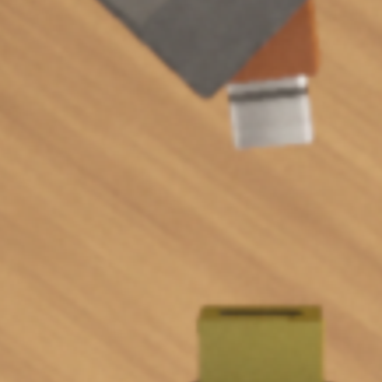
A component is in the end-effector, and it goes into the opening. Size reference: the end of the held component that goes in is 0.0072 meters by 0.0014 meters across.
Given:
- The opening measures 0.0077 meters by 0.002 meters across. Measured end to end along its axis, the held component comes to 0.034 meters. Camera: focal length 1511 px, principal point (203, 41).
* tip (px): (273, 144)
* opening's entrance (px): (260, 312)
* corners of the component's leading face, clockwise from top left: (235, 146), (313, 138), (312, 141), (234, 149)
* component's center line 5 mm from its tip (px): (267, 89)
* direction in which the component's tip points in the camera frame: [0.13, 0.98, 0.15]
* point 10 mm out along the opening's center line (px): (259, 203)
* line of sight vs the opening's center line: 74°
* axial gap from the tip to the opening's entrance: 15.3 mm
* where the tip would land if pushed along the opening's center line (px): (275, 310)
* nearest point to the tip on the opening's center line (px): (258, 145)
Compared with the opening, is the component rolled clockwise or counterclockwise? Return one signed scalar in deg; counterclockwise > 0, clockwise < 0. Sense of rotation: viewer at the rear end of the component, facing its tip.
-2
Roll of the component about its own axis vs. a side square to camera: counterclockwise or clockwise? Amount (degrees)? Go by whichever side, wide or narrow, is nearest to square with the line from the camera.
clockwise, 6°
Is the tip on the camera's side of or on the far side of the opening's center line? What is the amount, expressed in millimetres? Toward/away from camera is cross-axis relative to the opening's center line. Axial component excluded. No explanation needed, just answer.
far side, 0.7 mm
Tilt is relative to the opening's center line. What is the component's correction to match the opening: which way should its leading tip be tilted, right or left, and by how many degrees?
Left, 6 degrees
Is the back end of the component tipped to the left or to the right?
left
